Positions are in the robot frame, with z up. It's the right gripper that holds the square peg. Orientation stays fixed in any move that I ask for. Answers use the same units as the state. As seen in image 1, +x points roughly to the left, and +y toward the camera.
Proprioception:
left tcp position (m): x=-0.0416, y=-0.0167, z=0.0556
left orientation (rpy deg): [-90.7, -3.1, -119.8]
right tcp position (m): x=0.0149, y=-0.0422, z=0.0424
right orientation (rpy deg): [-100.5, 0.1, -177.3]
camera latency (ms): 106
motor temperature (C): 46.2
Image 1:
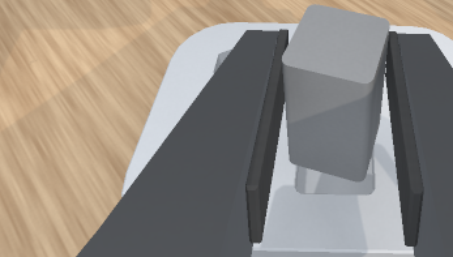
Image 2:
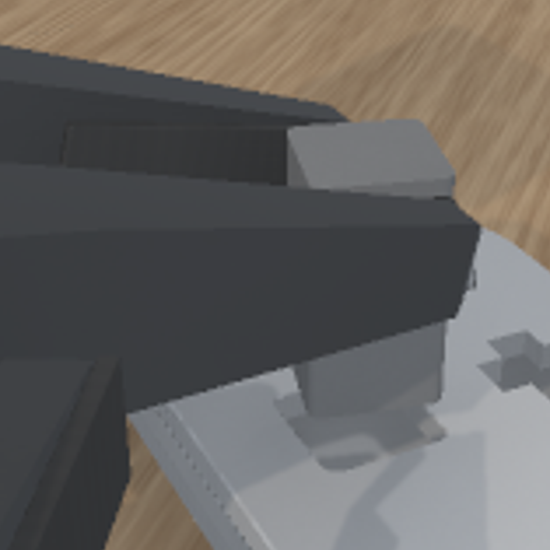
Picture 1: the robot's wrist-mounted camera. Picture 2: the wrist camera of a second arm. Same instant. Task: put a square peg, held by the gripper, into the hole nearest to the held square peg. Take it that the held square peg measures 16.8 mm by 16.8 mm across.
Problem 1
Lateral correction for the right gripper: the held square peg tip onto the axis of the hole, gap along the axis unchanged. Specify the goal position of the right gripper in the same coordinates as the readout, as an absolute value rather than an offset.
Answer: x=0.0149, y=-0.0422, z=0.0424
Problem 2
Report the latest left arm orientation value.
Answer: [-90.7, -3.1, -119.8]
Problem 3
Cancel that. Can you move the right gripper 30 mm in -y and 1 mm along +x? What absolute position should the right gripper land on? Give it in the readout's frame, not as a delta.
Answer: x=0.0159, y=-0.0722, z=0.0424
